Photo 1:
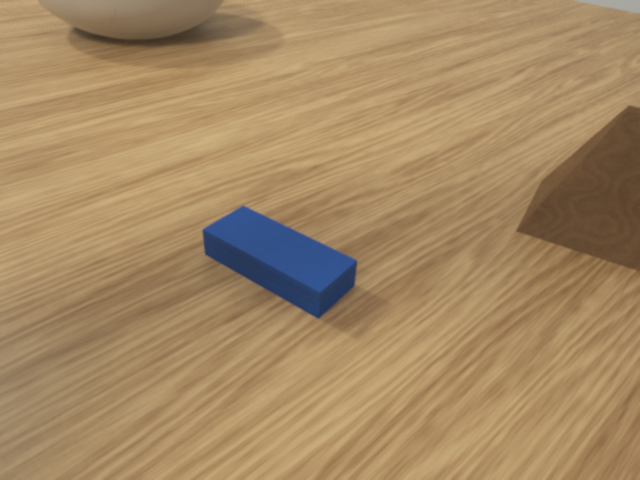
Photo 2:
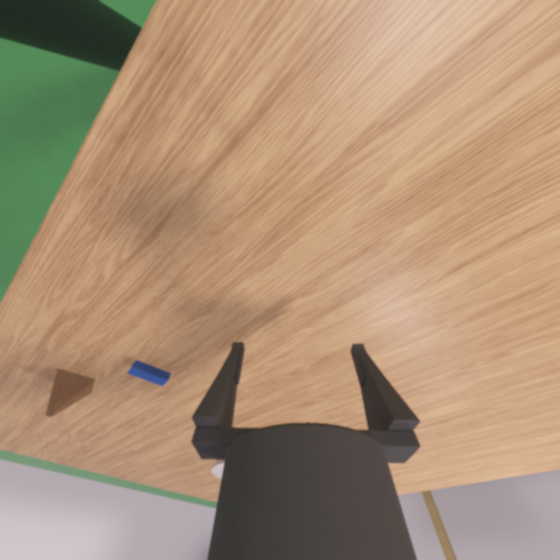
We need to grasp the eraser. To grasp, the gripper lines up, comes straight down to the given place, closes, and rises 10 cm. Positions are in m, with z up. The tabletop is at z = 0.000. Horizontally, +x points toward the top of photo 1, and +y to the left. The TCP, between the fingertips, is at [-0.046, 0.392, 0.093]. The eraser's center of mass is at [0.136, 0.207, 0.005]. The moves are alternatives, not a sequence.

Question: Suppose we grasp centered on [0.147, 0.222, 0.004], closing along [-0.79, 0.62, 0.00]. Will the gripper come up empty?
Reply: No.

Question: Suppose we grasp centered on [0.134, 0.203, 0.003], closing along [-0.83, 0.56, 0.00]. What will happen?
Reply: It's held firmly, and lifts cleanly.

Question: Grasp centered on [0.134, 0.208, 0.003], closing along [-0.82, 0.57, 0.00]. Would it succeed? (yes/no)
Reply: yes

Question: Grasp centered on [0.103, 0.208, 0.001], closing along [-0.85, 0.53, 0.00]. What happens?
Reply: A finger hits the eraser on the way in.

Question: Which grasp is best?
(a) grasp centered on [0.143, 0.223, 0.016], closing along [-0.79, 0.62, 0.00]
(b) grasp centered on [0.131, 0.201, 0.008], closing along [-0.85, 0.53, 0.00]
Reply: (b)
